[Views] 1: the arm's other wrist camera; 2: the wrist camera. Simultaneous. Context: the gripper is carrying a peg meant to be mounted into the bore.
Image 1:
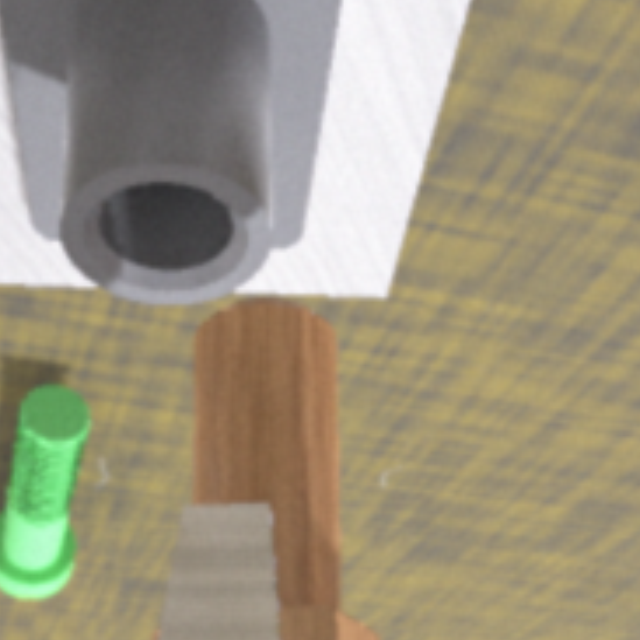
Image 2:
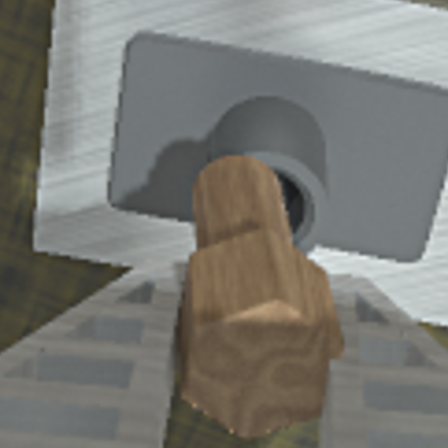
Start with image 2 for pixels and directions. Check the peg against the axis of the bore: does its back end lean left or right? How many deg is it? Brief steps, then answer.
Tip at (235, 190)
30 mm back along its center line: (251, 298)
If it were straight, that would be at (223, 295)
The difference has a component of 29.1 px right
At about 8.09 px/mm, that's 29.1 / 8.09 = 3.6 mm
Its back end leans asin(3.6 / 30) = 7° that way, so its tip points left
=> 7° right
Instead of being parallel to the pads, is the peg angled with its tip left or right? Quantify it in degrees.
7° left
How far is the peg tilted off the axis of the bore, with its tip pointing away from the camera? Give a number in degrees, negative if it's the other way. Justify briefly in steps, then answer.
If it were straight, the peg would be seen about 26° from end-on
It's seen about 27° from end-on
Its back end leans 27 - 26 = 1° farther from the camera, so its tip points closer to the camera
=> -1
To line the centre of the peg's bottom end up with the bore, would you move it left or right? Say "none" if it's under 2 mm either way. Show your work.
Tip at (235, 190), bore at (264, 212)
Gap along the axis ≈ 13.3 mm
Pushed straight in, it lands at (240, 154)
Its miss has a component of 28.9 px left
Scale that way ≈ 6.24 px/mm
Offset = 28.9 / 6.24 = 4.6 mm
=> Right
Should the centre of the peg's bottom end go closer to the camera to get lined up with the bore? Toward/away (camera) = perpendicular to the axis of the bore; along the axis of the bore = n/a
No
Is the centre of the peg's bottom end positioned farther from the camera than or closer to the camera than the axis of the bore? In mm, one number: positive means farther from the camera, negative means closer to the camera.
-9.8
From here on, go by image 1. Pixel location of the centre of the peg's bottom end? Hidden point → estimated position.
(265, 324)
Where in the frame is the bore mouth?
(166, 240)
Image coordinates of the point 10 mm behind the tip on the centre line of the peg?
(265, 426)
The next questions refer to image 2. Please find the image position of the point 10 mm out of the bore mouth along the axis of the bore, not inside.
(262, 241)
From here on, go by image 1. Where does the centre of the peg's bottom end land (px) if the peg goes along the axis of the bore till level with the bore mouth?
(264, 205)
